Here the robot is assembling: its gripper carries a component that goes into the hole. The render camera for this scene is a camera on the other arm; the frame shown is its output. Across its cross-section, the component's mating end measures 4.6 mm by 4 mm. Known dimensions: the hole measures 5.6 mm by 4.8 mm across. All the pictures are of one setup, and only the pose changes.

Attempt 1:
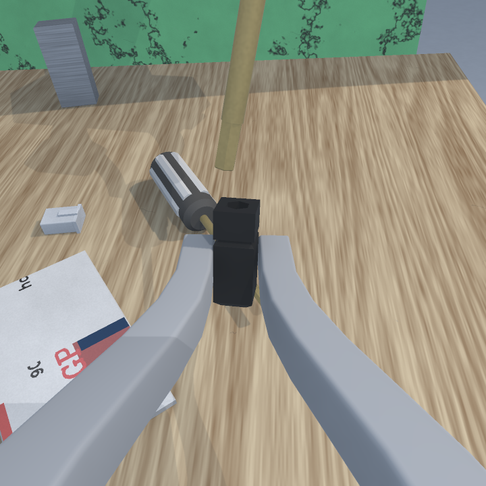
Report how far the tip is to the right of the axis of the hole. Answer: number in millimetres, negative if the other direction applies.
-3.0
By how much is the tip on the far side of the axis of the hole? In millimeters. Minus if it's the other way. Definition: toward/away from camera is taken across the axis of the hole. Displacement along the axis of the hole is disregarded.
-0.4
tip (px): [224, 168]
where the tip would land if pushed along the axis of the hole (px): [223, 205]
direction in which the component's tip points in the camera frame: [-0.18, 0.89, 0.42]
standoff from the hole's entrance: 8.4 mm

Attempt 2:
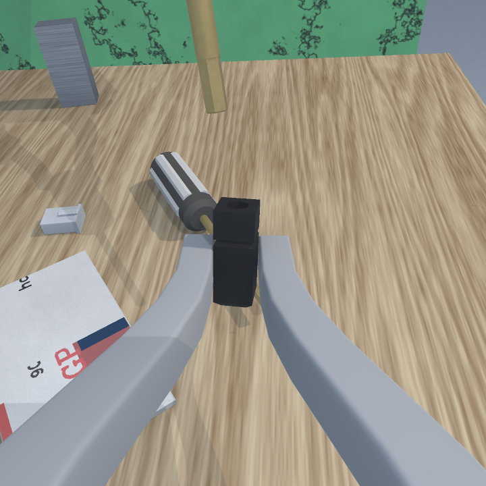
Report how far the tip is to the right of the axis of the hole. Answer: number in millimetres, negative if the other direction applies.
-4.5
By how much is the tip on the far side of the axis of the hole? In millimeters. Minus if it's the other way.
-1.9
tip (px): [217, 111]
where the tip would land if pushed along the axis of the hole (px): [217, 207]
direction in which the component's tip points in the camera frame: [0.15, 0.91, 0.39]
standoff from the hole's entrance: 20.1 mm

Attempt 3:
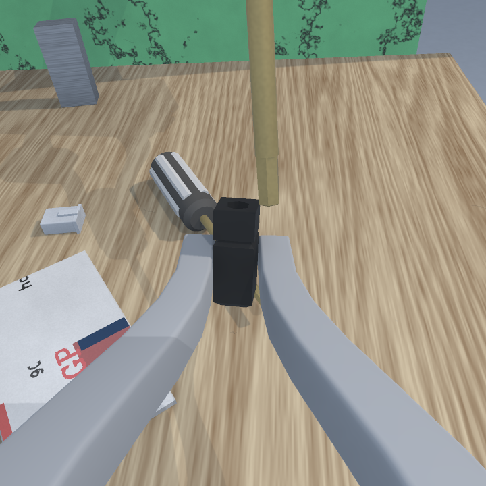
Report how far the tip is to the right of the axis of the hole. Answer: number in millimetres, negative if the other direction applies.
6.7
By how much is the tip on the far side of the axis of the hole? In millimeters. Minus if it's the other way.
-7.0
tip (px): [269, 203]
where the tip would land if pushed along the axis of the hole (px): [268, 217]
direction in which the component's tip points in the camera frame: [0.07, 0.91, 0.42]
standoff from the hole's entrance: 3.1 mm

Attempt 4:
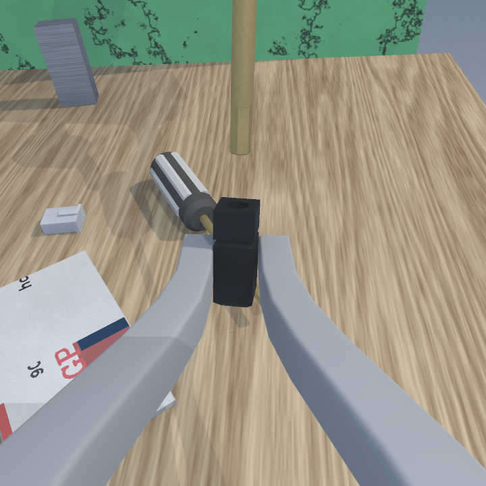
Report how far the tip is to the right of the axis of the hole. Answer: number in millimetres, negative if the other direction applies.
0.4
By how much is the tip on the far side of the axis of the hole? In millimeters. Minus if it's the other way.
2.1
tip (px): [240, 153]
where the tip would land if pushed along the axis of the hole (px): [239, 202]
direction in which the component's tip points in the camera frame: [-0.03, 0.92, 0.39]
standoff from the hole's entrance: 11.0 mm

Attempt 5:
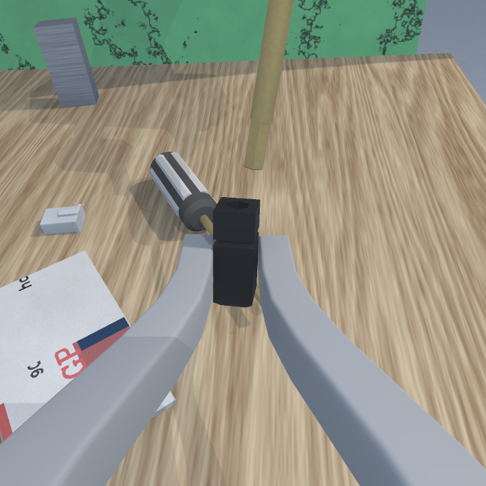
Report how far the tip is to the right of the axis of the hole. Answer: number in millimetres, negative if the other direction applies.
3.2
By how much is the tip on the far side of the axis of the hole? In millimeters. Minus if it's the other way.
-0.2
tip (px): [253, 167]
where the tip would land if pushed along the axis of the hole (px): [251, 205]
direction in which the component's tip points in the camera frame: [-0.15, 0.90, 0.41]
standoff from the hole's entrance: 8.6 mm

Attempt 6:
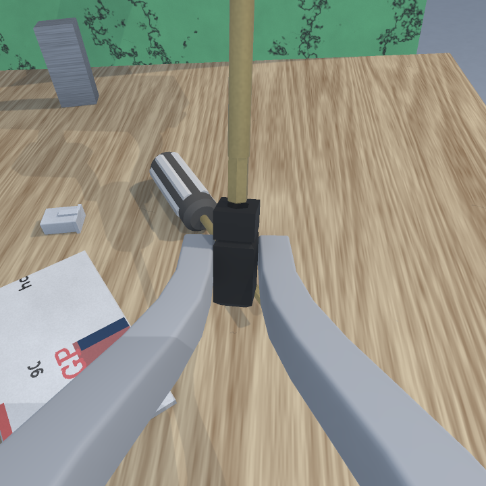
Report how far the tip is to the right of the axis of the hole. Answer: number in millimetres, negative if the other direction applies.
0.0
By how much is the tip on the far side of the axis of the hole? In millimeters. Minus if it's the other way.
0.0
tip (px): [237, 200]
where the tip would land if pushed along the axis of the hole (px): [237, 205]
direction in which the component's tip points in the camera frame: [-0.03, 0.91, 0.40]
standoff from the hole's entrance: 1.0 mm

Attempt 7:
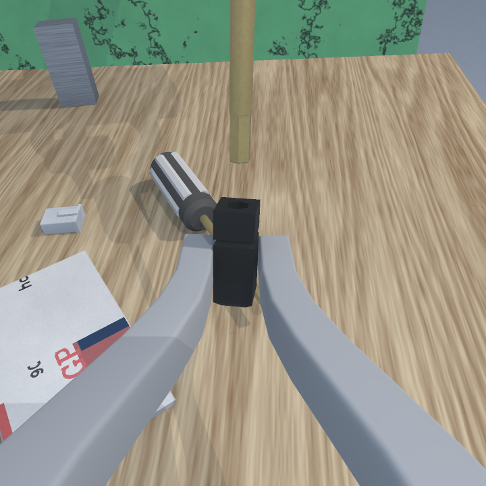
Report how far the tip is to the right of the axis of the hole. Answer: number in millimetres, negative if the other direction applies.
0.3
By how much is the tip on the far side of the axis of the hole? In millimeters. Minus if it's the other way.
-0.2
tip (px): [239, 161]
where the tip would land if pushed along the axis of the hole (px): [238, 205]
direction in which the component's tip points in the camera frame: [-0.02, 0.91, 0.41]
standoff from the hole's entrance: 9.8 mm

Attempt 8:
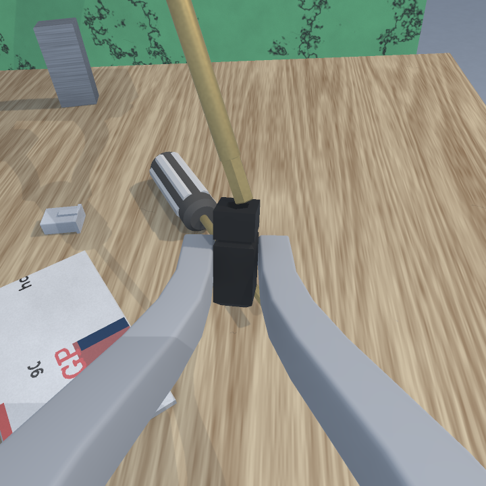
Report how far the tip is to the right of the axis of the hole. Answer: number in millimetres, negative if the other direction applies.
1.5
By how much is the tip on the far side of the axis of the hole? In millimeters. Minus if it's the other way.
0.7
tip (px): [244, 200]
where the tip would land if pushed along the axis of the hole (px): [244, 204]
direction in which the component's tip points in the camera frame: [0.31, 0.90, 0.32]
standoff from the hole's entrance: 0.8 mm
